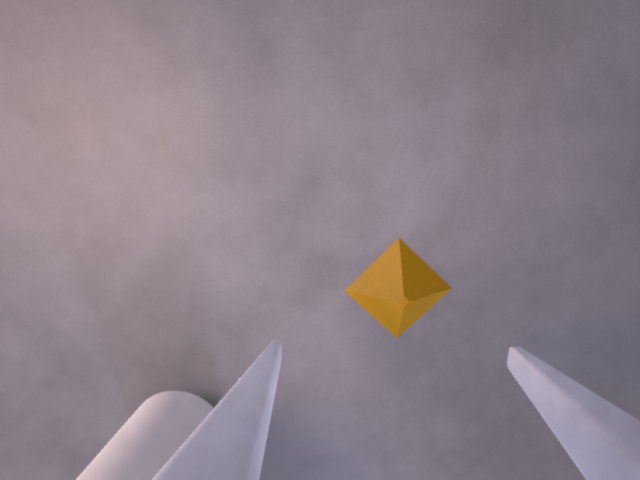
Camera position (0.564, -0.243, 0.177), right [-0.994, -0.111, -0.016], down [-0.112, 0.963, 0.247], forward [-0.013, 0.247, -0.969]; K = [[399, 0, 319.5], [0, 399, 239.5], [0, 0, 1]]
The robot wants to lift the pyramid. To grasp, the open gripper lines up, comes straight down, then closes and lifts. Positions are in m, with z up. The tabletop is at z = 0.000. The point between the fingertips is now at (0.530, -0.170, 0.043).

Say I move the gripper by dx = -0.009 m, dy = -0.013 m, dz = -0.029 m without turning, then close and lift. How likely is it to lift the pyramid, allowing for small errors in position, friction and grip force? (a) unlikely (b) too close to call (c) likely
a

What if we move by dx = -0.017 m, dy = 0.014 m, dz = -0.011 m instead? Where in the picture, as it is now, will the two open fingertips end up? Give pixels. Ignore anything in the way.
(322, 371) and (529, 376)

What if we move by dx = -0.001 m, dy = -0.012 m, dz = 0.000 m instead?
(288, 320) and (519, 326)
